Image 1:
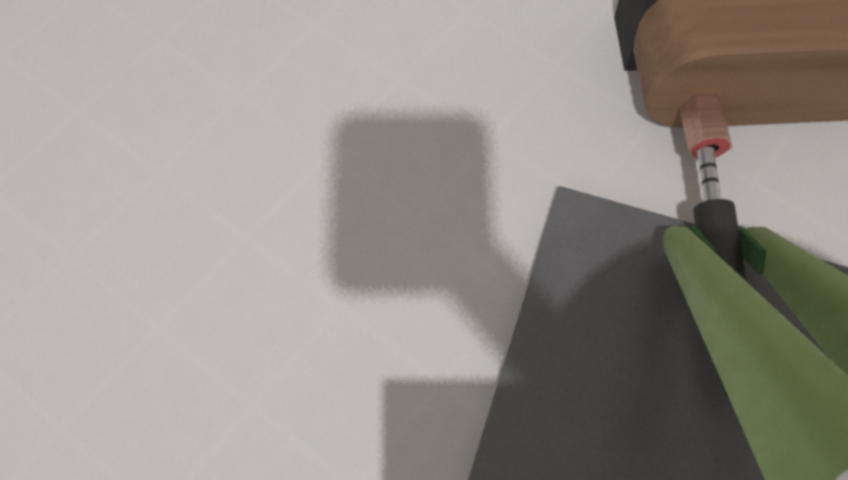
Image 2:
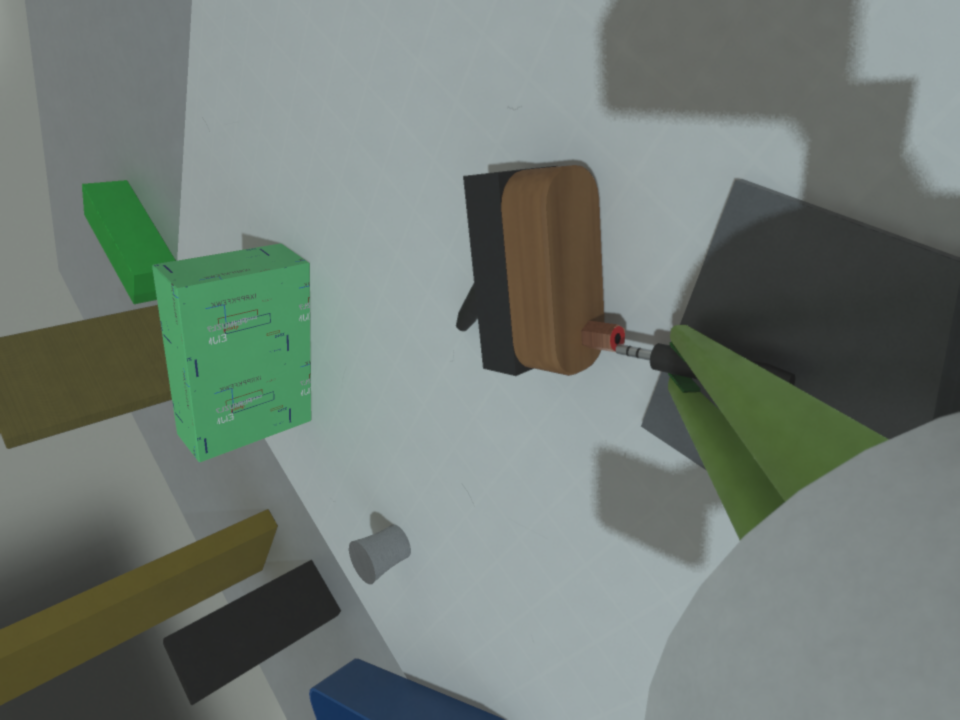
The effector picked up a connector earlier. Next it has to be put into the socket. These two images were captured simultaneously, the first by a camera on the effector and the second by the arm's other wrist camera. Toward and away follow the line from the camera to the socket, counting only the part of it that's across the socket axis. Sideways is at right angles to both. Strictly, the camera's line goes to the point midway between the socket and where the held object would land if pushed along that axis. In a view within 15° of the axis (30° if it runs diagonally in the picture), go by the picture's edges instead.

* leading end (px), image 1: (705, 149)
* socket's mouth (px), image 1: (710, 148)
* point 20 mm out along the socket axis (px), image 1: (729, 230)
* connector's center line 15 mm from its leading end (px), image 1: (714, 212)
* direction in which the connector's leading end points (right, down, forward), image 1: [0.00, -0.91, 0.41]
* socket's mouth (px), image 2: (617, 338)
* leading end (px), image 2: (617, 348)
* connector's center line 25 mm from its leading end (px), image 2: (690, 363)
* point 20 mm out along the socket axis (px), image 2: (672, 346)
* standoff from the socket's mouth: 1.9 mm
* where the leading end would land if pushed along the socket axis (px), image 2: (612, 347)
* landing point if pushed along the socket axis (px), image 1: (703, 141)

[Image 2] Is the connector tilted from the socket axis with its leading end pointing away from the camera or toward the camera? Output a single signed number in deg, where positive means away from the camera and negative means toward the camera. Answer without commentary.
-4

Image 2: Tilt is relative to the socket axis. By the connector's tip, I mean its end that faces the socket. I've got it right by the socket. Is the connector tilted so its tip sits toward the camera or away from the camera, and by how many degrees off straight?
Tip toward the camera, 4°

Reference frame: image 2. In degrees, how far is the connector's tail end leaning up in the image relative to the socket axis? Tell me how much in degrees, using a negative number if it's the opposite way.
-2

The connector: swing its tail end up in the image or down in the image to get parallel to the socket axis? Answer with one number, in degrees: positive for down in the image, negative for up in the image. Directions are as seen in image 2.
-2

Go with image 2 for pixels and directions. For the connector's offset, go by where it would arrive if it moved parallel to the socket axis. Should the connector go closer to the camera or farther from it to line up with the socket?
Farther

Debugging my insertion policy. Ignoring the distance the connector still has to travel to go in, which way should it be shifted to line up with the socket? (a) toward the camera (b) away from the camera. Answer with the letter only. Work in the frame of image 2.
b

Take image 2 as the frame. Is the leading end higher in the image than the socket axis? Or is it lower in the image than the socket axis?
lower

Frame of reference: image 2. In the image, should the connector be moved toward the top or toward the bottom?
Top
